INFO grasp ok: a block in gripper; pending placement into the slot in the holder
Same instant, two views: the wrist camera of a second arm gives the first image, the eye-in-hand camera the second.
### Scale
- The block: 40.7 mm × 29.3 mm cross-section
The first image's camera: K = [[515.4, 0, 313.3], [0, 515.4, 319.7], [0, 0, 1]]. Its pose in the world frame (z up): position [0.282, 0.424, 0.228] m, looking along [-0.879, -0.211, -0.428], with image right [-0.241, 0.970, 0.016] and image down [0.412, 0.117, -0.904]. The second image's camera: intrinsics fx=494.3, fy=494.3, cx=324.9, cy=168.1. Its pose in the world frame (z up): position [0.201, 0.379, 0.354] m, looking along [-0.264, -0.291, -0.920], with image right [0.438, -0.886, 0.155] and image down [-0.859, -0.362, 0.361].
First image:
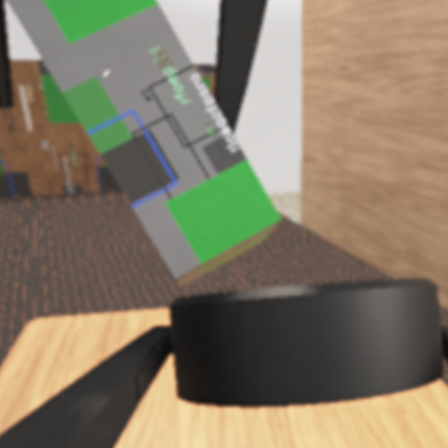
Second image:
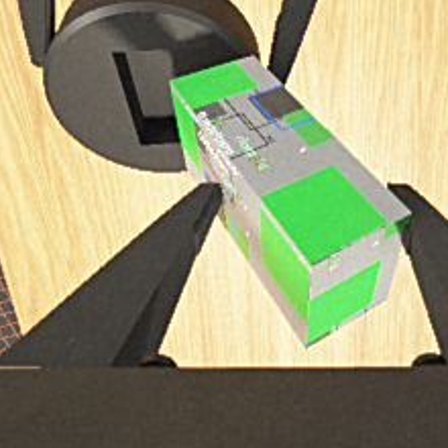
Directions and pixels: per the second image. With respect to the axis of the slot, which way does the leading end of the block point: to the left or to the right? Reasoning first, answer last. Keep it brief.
Leading end at (218, 116)
50 mm back along its center line: (294, 209)
If it were straight, that would be at (218, 229)
The difference has a component of 74.8 px to the right
At about 3.47 px/mm, that's 74.8 / 3.47 = 21.6 mm
Its tail end leans asin(21.6 / 50) = 26° that way, so its leading end points to the left
Final answer: Left

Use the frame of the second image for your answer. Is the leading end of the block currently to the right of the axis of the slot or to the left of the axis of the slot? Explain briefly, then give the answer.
Leading end at (218, 116), slot at (170, 100)
Gap along the axis ≈ 10.5 mm
Pushed straight in, it lands at (218, 98)
Its miss has a component of 48.1 px to the right
Scale that way ≈ 2.85 px/mm
Offset = 48.1 / 2.85 = 16.9 mm
Final answer: Right
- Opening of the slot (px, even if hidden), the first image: (289, 290)
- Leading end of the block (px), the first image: (226, 256)
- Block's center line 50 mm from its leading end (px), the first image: (129, 93)
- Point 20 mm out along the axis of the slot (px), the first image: (284, 219)
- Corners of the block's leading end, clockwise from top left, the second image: (169, 80), (253, 55), (257, 145), (187, 172)
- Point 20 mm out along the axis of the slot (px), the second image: (166, 137)
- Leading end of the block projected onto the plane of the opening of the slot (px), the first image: (229, 294)

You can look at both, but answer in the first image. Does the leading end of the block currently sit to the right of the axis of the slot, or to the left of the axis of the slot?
Left

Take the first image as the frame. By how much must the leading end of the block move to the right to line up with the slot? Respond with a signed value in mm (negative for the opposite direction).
17.0

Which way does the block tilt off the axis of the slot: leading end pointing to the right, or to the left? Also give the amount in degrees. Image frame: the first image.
Right, 26°

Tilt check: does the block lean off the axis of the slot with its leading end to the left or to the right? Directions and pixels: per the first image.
Right

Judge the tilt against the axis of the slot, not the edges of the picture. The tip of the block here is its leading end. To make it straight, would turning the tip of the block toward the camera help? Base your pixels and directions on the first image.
Yes
